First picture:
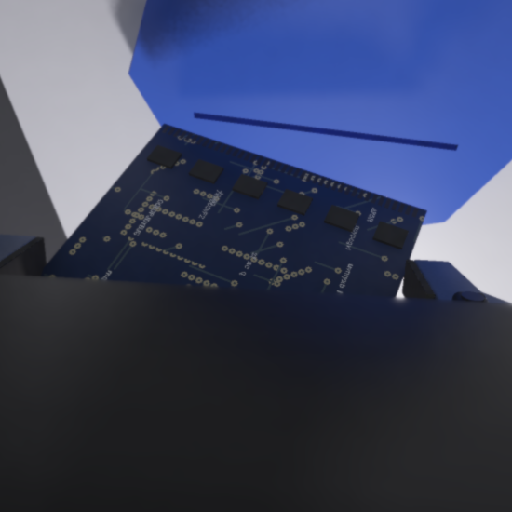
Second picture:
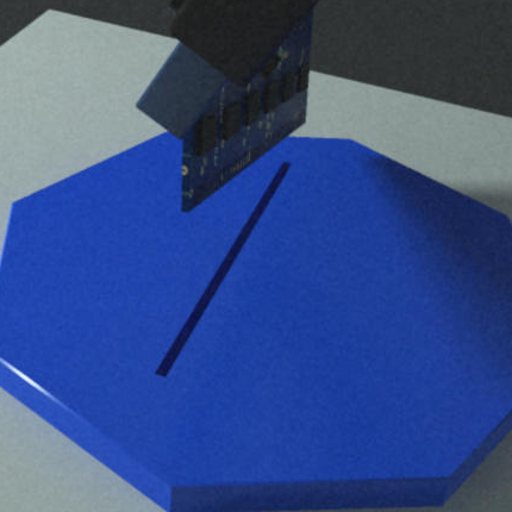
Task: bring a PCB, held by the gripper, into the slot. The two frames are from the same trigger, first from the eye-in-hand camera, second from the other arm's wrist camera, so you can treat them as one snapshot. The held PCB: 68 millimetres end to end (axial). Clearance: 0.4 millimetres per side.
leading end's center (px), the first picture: (288, 165)
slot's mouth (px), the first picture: (324, 131)
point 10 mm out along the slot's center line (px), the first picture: (321, 150)
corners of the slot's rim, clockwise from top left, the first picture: (197, 112), (454, 144), (452, 150), (198, 118)
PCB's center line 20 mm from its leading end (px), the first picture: (260, 214)
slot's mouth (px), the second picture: (233, 253)
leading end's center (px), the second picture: (254, 159)
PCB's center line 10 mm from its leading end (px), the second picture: (256, 114)
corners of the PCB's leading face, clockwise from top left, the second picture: (185, 208), (297, 123), (303, 124), (193, 209)
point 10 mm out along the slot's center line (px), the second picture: (236, 216)
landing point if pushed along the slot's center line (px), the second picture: (247, 232)
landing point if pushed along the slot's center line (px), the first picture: (296, 126)

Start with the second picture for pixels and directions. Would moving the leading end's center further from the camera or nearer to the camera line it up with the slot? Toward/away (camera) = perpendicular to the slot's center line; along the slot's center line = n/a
nearer

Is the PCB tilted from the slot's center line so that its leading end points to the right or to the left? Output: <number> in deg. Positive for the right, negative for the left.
2

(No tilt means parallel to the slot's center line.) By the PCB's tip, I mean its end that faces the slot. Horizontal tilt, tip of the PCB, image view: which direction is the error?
Right

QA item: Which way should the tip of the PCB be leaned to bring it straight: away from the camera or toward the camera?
The tip should be leaned 17° away from the camera.

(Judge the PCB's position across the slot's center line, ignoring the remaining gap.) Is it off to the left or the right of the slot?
right

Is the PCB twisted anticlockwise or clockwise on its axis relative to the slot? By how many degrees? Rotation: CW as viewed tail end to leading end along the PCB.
0 degrees
